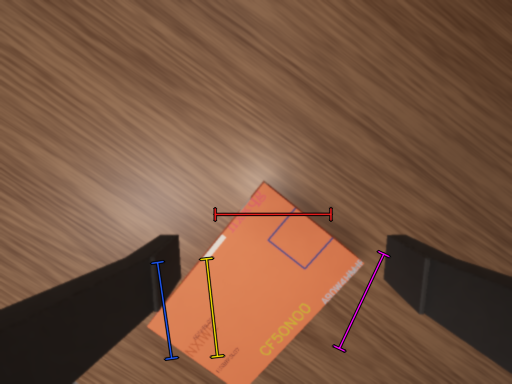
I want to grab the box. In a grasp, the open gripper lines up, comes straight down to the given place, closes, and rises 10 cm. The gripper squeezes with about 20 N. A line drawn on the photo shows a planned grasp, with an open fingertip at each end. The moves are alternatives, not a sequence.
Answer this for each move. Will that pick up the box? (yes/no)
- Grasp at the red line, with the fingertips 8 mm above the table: no
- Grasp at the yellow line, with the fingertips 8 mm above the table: no
